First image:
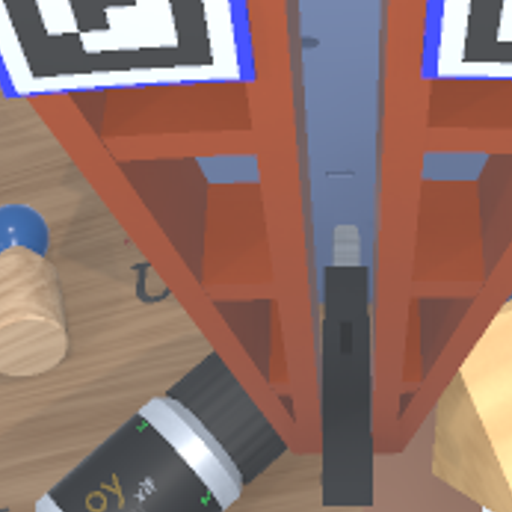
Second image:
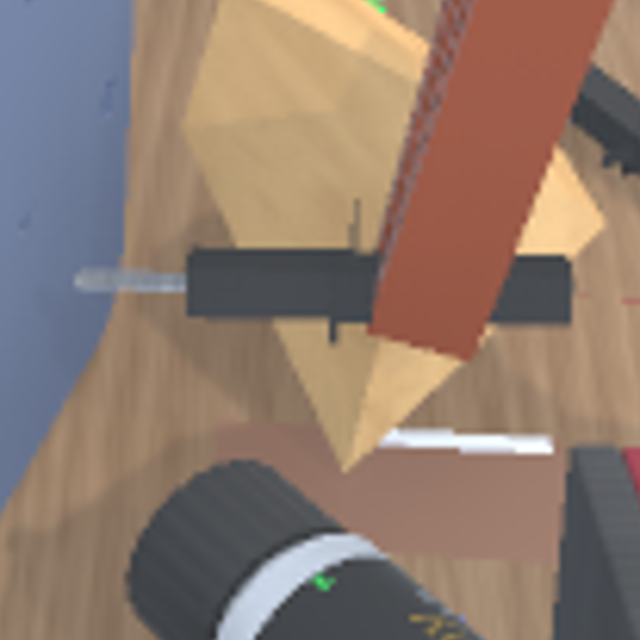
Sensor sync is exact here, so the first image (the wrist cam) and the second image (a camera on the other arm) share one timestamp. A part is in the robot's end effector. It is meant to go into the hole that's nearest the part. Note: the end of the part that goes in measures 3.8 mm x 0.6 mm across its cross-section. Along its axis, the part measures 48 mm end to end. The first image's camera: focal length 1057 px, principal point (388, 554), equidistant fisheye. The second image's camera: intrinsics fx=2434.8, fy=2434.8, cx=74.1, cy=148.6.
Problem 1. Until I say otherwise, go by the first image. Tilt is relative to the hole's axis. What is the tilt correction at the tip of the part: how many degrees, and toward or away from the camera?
9° toward the camera
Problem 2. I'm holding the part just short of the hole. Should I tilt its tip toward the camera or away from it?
Toward the camera.
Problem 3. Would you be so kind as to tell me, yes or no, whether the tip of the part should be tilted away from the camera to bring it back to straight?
No
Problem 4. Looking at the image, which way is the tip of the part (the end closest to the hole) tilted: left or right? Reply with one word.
left
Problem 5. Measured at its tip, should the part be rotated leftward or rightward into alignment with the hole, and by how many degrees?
Rightward, 10°
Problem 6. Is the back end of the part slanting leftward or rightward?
It slants rightward.
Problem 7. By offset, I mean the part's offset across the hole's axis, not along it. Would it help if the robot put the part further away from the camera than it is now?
No
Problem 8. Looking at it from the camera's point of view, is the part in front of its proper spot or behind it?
behind
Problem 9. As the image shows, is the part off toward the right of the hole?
Yes
